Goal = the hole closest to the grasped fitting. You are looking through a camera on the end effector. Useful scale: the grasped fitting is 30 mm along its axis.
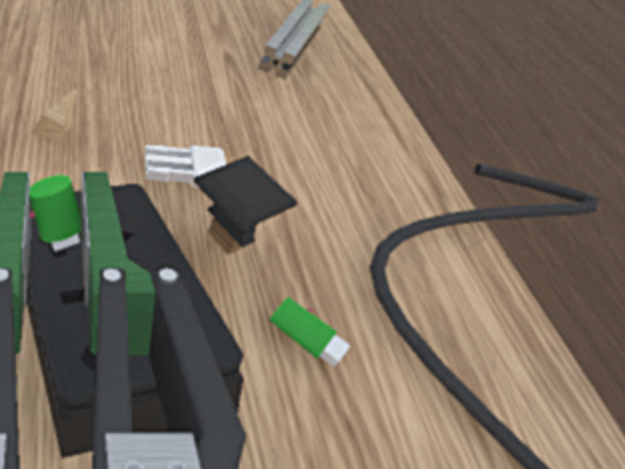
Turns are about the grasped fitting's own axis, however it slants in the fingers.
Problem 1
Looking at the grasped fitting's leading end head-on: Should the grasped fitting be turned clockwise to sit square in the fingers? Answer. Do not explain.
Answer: No

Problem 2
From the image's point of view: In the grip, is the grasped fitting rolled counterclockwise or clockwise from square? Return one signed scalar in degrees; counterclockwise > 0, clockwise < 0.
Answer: 15.3
